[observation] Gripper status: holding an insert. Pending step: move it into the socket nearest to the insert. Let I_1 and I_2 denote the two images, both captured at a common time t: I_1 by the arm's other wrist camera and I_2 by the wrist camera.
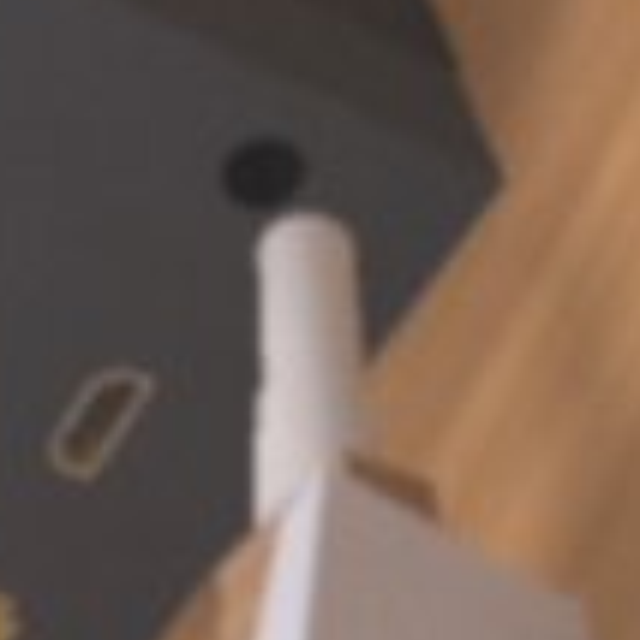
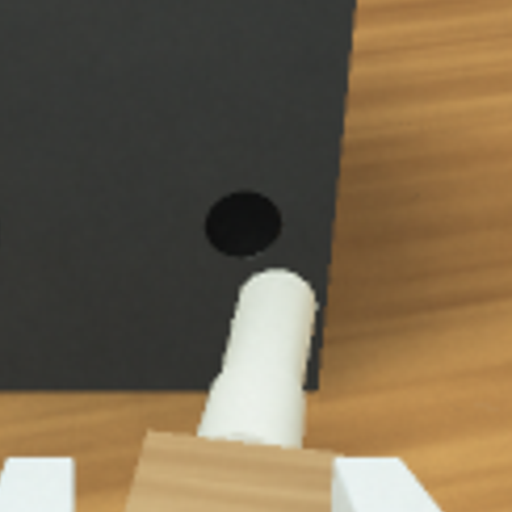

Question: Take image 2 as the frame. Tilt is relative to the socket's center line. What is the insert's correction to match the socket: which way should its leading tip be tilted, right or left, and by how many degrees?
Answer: Left, 11 degrees
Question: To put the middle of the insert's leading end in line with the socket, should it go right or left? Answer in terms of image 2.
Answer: left
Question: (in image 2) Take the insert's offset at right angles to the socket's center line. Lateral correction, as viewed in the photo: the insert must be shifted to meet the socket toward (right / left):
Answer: Left
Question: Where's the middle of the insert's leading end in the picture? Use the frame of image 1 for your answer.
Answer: (306, 246)
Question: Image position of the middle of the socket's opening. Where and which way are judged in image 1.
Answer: (264, 175)
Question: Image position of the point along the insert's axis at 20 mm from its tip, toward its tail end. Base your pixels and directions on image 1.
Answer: (316, 411)
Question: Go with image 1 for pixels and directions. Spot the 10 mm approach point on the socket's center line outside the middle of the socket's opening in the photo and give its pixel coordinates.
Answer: (278, 231)
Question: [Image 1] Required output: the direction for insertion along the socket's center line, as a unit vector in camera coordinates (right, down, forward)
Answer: [-0.27, -0.48, 0.84]
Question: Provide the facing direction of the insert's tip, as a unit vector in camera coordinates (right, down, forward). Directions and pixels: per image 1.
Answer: [-0.15, -0.62, 0.77]
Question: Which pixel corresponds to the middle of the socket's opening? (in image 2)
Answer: (243, 225)
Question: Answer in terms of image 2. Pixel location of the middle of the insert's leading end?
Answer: (277, 302)
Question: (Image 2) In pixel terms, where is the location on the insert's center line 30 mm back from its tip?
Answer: (245, 464)
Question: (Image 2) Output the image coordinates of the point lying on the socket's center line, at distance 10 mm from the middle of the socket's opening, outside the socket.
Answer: (250, 270)
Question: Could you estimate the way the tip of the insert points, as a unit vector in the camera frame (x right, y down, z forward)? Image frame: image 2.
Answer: [0.19, -0.58, 0.79]
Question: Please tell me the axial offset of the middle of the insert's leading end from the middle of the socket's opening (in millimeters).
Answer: 15 mm
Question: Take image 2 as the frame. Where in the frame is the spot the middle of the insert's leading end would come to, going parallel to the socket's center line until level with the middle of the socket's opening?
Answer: (265, 230)
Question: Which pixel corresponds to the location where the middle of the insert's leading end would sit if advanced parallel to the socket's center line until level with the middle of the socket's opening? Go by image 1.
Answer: (283, 158)
